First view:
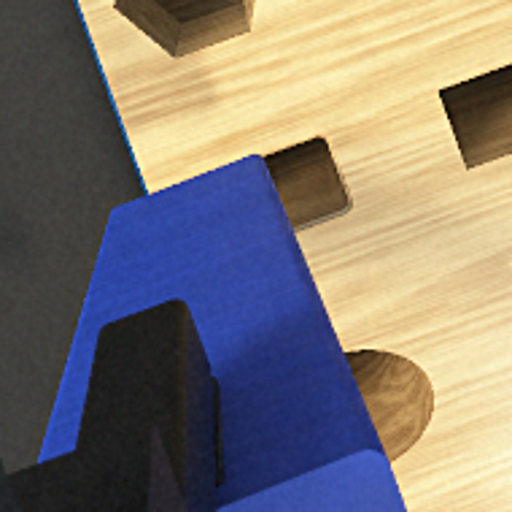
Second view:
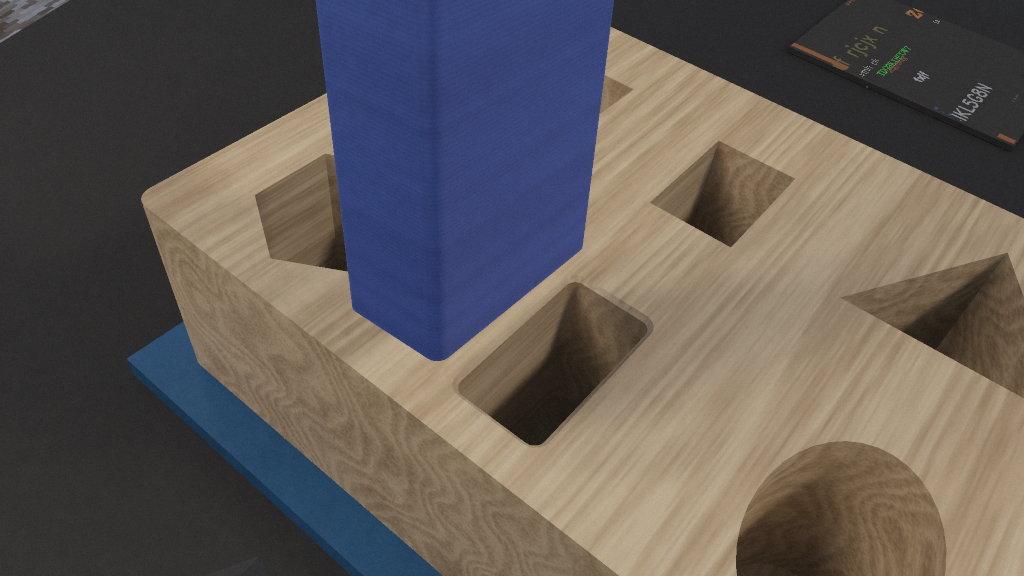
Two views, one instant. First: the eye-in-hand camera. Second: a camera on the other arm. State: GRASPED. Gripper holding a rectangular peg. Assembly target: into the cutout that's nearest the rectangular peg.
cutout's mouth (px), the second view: (557, 353)
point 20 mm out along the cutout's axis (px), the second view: (570, 280)

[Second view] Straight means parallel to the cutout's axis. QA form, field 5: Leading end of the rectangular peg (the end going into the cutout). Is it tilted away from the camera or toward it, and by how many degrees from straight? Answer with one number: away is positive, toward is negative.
-6.1°

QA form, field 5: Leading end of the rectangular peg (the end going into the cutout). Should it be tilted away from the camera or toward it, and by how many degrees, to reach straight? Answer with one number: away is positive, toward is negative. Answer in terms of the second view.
6.1°
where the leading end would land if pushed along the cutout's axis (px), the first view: (200, 181)

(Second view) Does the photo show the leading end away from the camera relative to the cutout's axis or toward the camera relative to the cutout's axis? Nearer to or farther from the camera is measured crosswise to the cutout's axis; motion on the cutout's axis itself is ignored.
toward
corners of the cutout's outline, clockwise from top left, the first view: (185, 186), (324, 135), (351, 208), (212, 258)
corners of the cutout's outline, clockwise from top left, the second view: (452, 385), (574, 275), (653, 324), (536, 447)
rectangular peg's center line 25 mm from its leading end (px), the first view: (201, 255)
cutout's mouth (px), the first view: (268, 197)
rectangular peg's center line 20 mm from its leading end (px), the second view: (474, 164)
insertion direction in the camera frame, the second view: [-0.07, 0.67, 0.74]
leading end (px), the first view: (199, 221)
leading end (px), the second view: (473, 273)
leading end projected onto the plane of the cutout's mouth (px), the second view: (468, 372)

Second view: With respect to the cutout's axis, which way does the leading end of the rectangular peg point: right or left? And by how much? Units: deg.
2.3 deg right
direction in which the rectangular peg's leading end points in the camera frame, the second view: [-0.04, 0.75, 0.66]
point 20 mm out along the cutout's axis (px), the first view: (273, 228)

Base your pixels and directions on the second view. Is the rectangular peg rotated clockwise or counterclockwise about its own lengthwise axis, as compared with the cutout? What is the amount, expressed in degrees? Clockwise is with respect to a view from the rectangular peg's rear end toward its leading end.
0.1 deg counterclockwise
